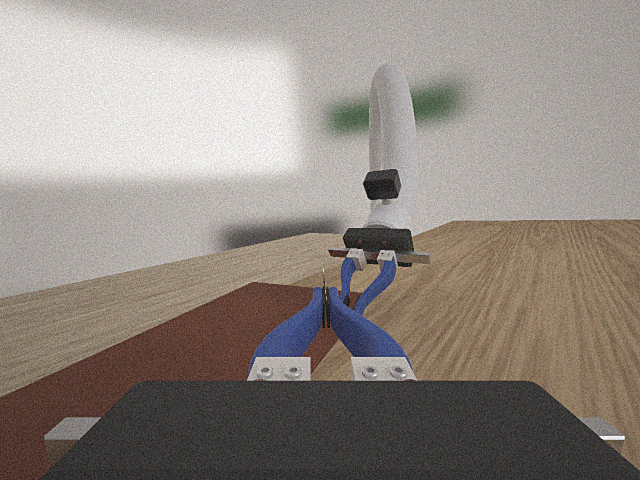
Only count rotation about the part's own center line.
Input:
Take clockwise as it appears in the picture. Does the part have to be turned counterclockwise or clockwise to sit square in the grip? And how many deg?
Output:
Clockwise, 5°
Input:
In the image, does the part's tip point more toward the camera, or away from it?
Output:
Away
